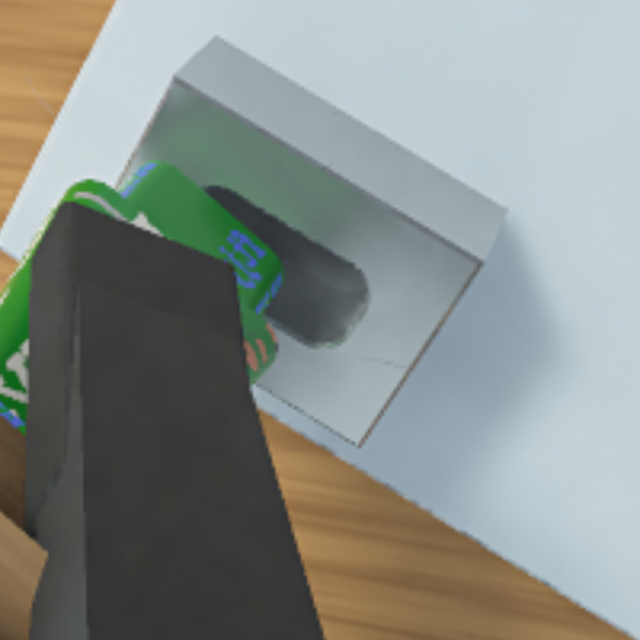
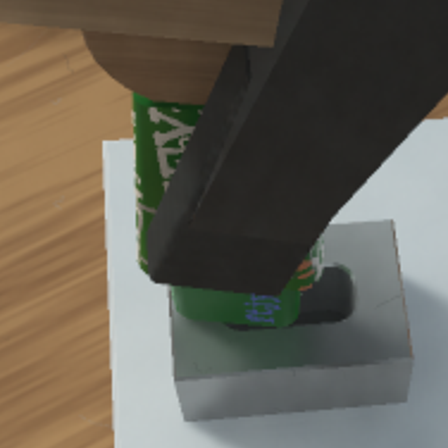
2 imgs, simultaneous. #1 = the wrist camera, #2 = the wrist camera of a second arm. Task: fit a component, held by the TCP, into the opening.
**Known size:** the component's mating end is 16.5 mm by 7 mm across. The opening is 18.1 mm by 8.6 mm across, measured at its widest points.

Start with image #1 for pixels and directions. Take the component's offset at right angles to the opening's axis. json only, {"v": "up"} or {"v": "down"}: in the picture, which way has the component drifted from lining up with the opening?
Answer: {"v": "up"}
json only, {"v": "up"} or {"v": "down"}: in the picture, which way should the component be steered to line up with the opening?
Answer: {"v": "down"}
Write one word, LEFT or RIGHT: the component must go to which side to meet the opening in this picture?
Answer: RIGHT
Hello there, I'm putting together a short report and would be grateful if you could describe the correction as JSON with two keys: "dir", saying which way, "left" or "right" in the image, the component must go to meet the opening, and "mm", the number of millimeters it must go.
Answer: {"dir": "right", "mm": 6.0}
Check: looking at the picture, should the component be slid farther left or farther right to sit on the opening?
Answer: Farther right
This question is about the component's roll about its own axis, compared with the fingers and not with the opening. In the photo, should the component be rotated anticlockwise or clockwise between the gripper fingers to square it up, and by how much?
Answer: It should be rotated 10.9° anticlockwise between the fingers.
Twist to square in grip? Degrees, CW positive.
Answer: -10.9°
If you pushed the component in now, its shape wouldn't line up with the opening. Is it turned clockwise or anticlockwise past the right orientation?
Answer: It's turned clockwise past it.
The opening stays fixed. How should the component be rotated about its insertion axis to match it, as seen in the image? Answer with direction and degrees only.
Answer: counterclockwise 10.9 degrees
